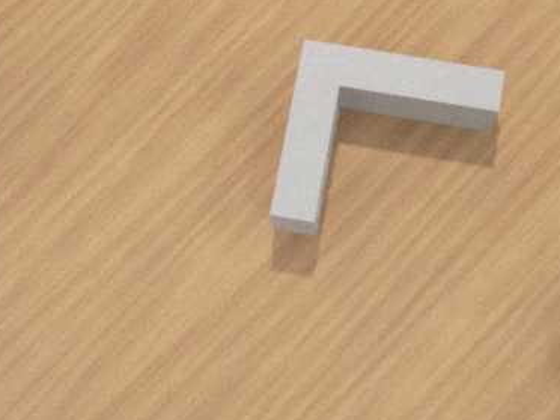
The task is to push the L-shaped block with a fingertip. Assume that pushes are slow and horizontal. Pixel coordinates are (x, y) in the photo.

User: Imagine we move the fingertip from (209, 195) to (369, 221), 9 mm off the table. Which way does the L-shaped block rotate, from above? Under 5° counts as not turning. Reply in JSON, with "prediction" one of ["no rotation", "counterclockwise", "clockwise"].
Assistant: {"prediction": "counterclockwise"}

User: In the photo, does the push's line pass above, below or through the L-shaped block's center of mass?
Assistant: Below it

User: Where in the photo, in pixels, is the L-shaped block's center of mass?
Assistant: (361, 115)

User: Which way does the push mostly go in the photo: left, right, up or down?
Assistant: right
